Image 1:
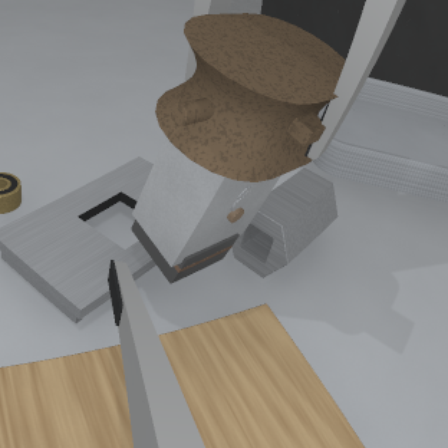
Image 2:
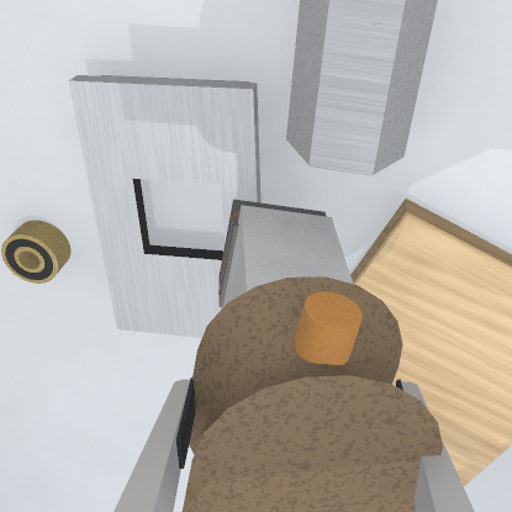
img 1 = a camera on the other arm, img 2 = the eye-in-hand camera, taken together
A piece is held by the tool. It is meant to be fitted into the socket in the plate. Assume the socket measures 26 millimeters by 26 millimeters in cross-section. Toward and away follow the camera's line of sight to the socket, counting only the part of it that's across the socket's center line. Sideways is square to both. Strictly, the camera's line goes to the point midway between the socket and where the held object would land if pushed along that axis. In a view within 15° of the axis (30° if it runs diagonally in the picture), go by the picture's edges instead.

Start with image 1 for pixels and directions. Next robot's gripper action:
Swing the piece's tail end 12 degrees to the left and 8 degrees further from the camera, pivoting on its leading end. Twist it 12 degrees anticlockwise, as seen from its tail end. Move the piece 22 mm to the left and 17 mm further from the camera. Then slide it straight in.
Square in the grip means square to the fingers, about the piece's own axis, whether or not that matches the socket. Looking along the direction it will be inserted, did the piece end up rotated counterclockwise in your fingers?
No
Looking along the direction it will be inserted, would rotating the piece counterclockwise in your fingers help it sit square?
Yes
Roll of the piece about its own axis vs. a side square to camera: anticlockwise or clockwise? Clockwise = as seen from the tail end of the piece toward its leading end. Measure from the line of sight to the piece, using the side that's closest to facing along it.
clockwise
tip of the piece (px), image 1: (176, 246)
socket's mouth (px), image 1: (123, 218)
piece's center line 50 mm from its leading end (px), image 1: (234, 142)
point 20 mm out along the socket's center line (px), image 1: (128, 177)
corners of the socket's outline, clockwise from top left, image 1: (77, 216), (121, 191), (168, 220), (125, 249)
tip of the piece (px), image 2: (270, 242)
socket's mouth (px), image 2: (180, 220)
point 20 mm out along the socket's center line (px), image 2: (157, 258)
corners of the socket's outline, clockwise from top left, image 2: (132, 178), (220, 184), (226, 260), (144, 253)
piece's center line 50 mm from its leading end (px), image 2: (287, 367)
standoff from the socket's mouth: 5 mm
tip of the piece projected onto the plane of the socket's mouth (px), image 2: (273, 233)
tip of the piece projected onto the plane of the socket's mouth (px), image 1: (174, 256)
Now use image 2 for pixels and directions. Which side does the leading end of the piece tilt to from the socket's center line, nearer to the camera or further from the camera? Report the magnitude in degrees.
further, 6 degrees
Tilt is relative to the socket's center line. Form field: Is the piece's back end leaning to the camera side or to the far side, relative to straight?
The back end leans 6° to the camera side.
